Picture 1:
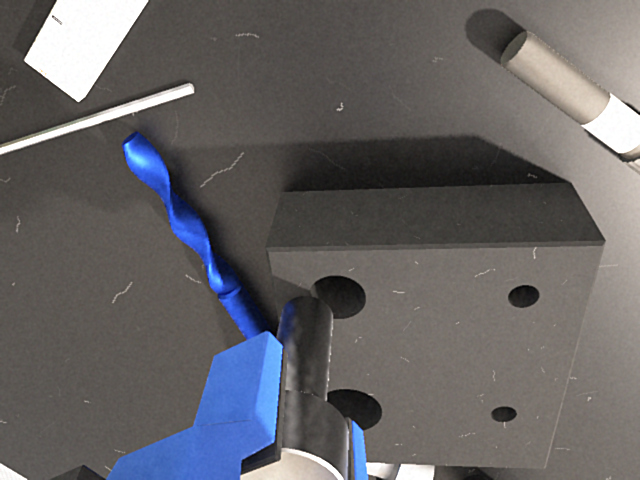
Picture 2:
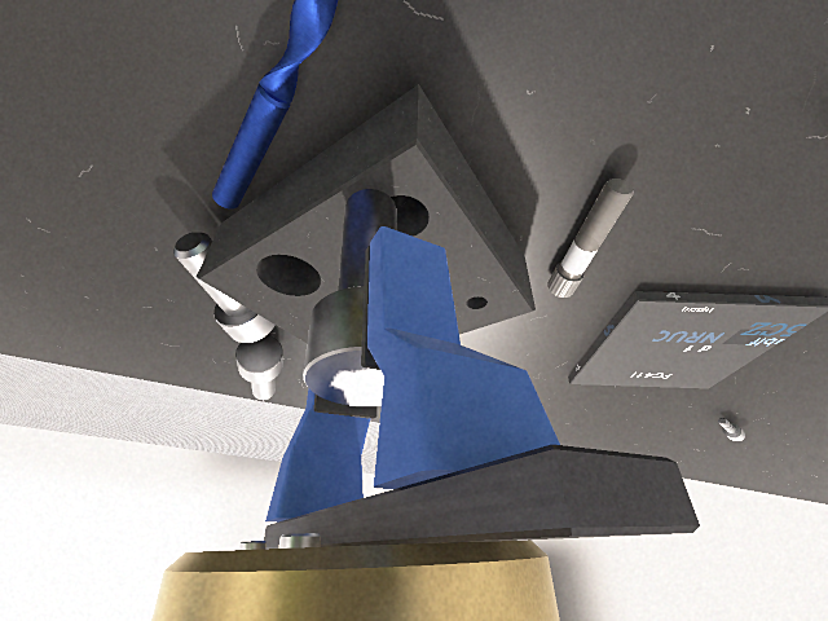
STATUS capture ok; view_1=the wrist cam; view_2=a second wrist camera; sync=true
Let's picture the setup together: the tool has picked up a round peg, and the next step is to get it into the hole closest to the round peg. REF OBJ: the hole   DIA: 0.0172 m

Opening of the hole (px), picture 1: [337, 297]
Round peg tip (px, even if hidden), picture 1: [307, 312]
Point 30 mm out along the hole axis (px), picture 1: [329, 377]
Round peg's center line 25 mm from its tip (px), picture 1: [299, 372]
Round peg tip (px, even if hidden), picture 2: [370, 206]
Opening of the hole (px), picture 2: [402, 217]
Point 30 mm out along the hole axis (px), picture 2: [397, 291]
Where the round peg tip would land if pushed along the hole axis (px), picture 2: [371, 205]
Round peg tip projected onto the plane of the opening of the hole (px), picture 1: [308, 311]

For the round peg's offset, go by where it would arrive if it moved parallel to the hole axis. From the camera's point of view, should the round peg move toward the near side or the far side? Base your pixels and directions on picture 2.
Toward the far side.

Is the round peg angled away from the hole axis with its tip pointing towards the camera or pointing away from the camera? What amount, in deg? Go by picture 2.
1.7° away

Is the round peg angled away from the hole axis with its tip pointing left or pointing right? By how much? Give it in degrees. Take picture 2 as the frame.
4.3° left

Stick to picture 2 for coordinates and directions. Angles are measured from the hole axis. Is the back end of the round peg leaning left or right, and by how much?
Right, 4.3°

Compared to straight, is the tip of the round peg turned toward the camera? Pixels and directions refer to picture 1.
No
